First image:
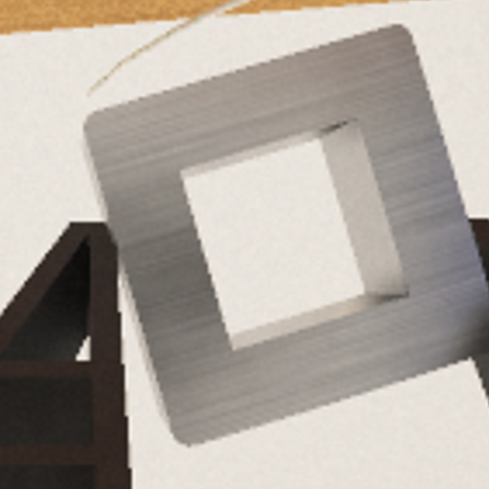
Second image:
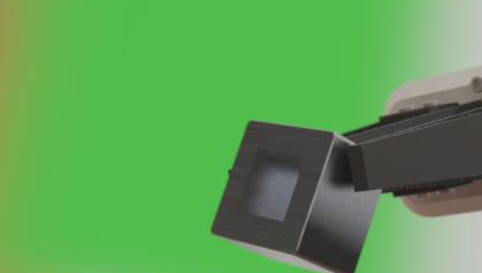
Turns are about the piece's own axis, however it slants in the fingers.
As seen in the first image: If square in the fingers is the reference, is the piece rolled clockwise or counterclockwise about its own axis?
Counterclockwise
